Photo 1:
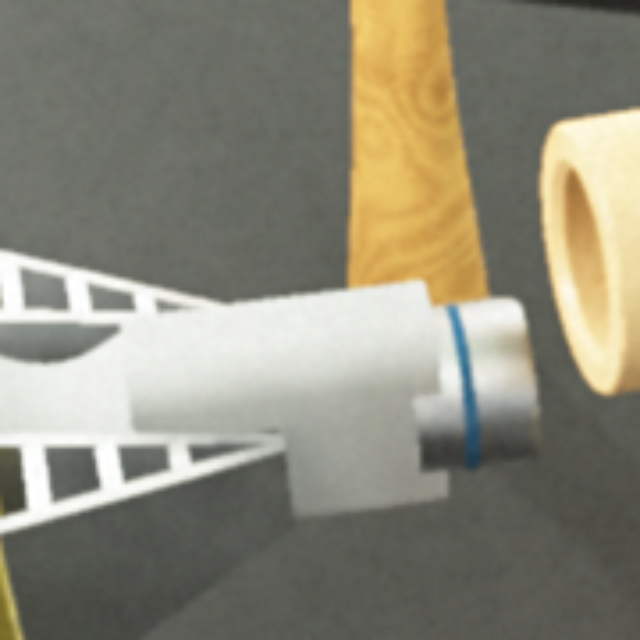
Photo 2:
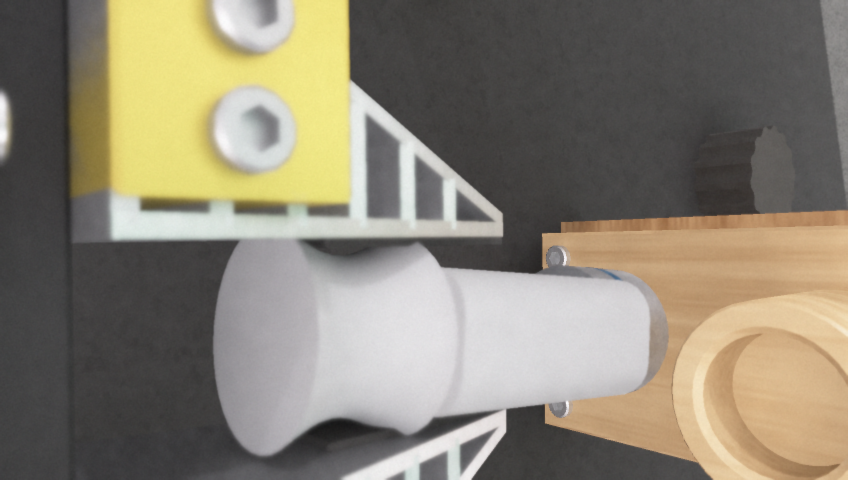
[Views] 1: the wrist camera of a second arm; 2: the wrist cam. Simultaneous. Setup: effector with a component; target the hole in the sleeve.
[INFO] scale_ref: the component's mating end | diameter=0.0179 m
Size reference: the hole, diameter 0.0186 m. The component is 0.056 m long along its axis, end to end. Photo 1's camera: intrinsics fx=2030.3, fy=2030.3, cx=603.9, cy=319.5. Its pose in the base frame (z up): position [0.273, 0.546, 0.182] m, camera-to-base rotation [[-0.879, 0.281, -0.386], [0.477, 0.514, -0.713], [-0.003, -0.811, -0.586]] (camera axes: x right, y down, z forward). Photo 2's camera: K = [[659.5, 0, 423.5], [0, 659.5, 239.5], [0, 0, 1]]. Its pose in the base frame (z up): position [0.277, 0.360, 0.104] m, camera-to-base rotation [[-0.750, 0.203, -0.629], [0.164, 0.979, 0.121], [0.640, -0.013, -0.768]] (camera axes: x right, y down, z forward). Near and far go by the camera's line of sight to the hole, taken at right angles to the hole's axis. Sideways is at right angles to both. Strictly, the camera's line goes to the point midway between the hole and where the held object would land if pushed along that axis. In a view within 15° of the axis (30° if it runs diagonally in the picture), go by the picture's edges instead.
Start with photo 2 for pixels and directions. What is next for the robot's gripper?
Swing the component's tail end 5 deg toward the bottom of the picture, pivoting on its leading end. Move the component 14.8 mm toward the bottom of the picture and 15.7 mm toward the viewer. Then slide it straight in.
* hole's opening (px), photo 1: [579, 260]
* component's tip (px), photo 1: [524, 379]
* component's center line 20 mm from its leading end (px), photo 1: [339, 403]
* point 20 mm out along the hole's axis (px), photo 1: [382, 295]
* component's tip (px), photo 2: [614, 331]
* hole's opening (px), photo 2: [769, 408]
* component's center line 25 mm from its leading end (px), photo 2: [495, 332]
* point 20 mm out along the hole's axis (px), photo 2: [689, 440]
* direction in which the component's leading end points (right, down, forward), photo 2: [0.77, 0.08, 0.64]
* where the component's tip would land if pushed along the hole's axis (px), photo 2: [630, 328]
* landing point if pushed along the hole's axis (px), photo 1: [559, 372]
